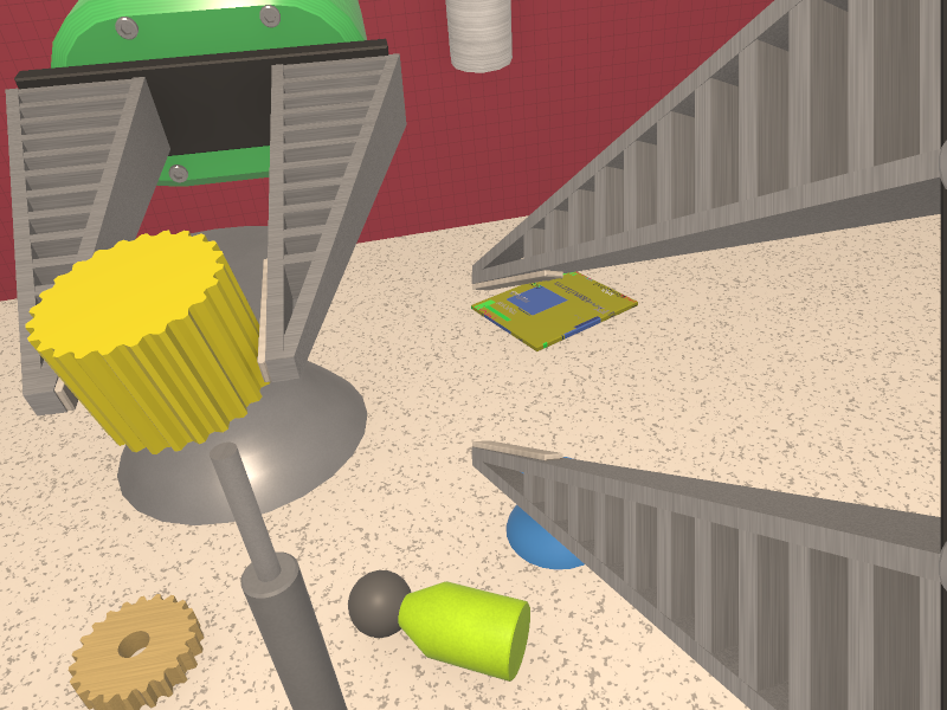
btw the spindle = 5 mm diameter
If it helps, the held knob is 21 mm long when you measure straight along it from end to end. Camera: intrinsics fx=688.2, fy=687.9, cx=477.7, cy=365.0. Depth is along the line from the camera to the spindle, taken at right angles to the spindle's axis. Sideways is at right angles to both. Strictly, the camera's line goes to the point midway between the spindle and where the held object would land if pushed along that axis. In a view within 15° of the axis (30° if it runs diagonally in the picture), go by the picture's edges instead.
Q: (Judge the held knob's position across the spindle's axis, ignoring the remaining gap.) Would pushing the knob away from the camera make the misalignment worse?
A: No
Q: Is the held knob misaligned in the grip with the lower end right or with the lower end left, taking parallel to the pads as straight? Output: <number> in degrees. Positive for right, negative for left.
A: +8
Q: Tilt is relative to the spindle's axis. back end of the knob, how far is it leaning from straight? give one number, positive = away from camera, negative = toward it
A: -8°
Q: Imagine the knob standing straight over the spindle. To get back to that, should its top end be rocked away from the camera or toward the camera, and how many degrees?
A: Away from the camera, 8 degrees.
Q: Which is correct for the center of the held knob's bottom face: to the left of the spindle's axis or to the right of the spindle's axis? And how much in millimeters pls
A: left, 1.2 mm
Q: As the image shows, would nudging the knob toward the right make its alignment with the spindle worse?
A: No
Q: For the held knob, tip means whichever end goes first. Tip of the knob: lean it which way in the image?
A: Left
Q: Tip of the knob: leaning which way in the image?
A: Right
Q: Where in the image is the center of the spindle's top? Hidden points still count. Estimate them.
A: (223, 450)
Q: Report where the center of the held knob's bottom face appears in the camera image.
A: (190, 384)
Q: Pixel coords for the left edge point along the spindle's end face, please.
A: (209, 456)
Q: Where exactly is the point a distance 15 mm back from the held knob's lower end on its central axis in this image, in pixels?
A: (146, 317)
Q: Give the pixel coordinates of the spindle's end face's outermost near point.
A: (226, 458)
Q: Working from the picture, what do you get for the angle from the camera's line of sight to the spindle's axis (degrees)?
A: 54°
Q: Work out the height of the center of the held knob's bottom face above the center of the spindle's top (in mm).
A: 17.5 mm
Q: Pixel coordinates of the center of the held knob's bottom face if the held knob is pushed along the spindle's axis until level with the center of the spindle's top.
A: (220, 462)
